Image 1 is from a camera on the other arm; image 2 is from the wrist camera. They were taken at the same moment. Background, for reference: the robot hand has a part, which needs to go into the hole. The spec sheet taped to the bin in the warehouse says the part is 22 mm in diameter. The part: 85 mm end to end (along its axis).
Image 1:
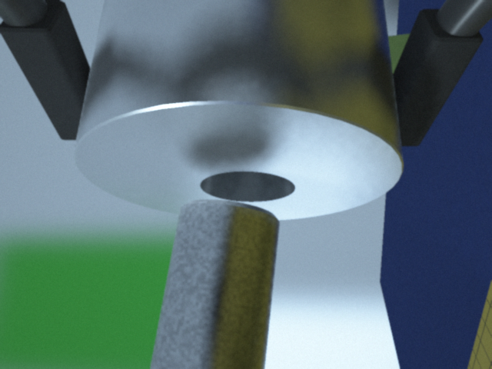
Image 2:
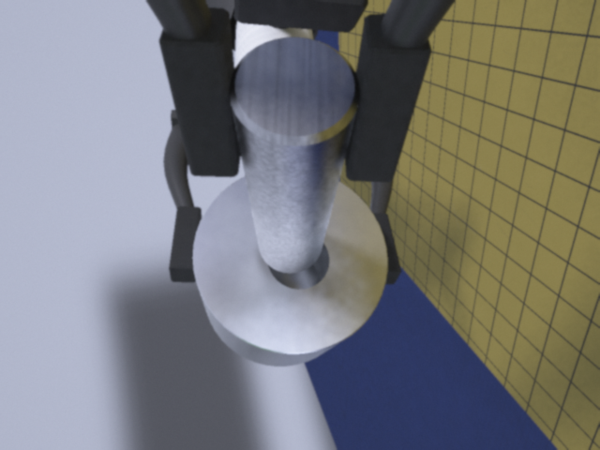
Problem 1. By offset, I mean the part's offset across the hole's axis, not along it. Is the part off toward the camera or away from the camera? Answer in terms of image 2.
away from the camera

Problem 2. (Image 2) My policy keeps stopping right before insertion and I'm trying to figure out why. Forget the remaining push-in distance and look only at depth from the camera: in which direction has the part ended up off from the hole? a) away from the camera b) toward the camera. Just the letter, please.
a

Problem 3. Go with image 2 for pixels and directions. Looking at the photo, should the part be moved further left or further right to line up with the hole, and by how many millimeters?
Further right, 4.6 mm

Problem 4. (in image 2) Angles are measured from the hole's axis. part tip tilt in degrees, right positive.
5

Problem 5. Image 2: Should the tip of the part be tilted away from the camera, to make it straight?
No

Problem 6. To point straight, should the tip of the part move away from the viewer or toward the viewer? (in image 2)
toward
